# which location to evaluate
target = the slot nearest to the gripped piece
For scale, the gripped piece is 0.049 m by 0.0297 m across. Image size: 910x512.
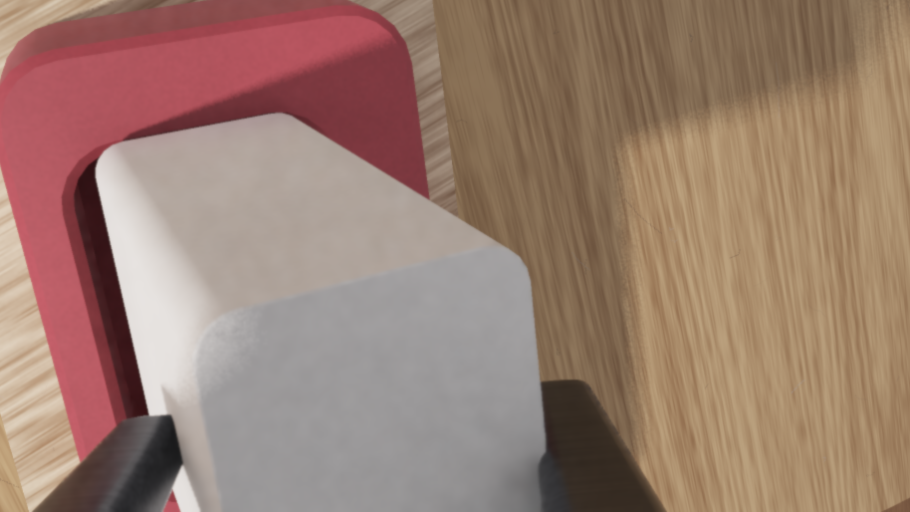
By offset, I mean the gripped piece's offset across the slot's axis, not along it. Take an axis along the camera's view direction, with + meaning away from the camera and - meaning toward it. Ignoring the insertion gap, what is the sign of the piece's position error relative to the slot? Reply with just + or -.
-

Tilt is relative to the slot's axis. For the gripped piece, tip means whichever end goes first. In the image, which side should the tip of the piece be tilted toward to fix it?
Right
